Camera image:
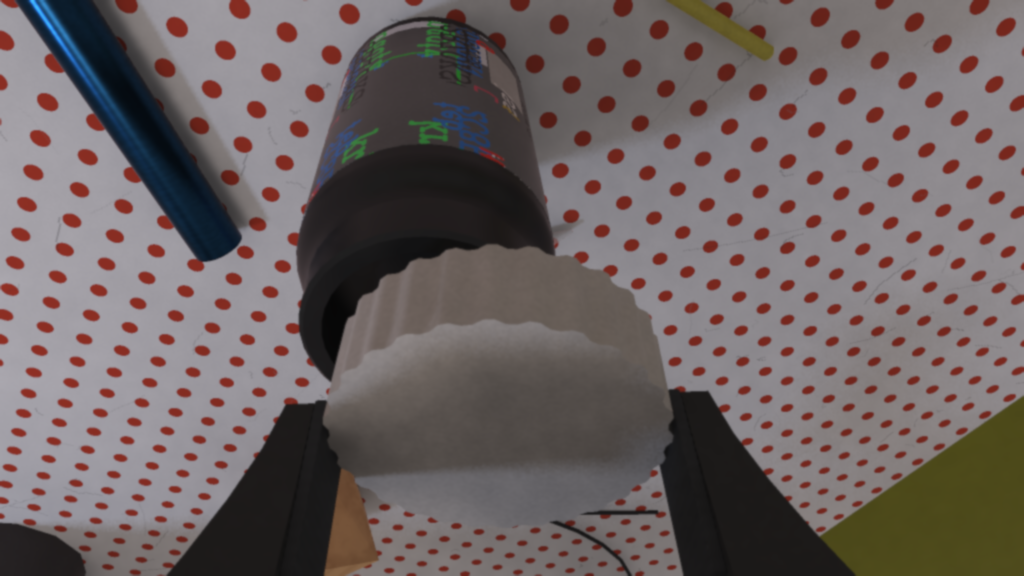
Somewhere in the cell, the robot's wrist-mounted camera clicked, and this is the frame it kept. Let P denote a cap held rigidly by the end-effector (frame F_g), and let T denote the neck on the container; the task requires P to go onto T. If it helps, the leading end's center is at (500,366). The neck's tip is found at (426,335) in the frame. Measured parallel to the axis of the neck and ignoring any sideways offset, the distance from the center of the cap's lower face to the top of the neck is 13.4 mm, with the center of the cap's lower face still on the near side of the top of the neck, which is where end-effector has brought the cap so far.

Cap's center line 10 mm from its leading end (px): (499,416)
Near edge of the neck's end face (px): (419,236)
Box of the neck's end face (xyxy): [302, 237, 544, 414]
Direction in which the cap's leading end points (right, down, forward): [0.01, -0.68, 0.74]
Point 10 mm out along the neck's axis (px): (424,375)
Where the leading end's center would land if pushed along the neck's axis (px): (495,311)

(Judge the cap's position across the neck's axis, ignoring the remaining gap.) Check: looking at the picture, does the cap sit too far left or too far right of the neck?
Too far right

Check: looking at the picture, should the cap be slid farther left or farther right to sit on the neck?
Farther left

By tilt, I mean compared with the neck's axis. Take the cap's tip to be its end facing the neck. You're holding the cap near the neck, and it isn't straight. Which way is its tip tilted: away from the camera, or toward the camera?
toward

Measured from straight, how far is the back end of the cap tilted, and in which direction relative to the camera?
3.8°, away from the camera

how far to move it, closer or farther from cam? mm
farther, 5.1 mm

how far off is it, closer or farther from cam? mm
closer, 5.1 mm

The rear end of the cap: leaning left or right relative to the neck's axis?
Left

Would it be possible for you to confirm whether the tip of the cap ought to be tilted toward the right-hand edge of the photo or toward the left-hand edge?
It ought to be tilted toward the left-hand edge.
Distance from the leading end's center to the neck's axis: 13.5 mm
